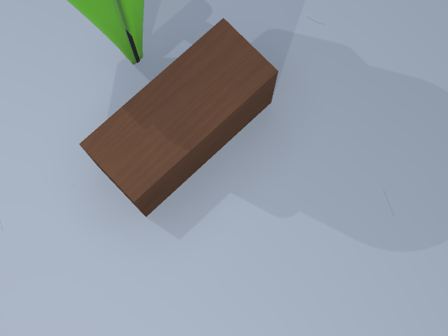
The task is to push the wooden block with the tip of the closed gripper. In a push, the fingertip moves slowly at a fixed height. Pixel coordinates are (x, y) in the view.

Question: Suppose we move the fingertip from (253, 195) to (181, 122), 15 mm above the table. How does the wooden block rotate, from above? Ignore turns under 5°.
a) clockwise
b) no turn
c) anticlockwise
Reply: b
